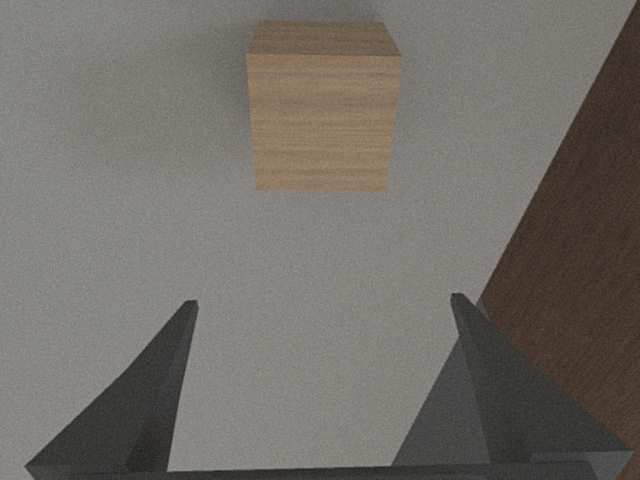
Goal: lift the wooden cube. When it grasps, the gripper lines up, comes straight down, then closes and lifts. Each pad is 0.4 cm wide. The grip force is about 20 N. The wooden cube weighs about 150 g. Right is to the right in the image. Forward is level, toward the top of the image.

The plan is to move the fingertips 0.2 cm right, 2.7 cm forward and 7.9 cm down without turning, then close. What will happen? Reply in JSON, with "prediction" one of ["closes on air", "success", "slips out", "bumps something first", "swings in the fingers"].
{"prediction": "closes on air"}

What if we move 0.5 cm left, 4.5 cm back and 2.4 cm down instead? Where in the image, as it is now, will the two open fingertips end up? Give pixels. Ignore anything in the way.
(213, 340) and (408, 335)

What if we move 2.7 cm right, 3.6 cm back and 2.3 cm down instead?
(285, 327) and (486, 321)

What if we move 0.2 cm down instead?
(199, 299) and (449, 292)

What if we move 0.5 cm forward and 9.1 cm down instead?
(233, 163) and (407, 158)
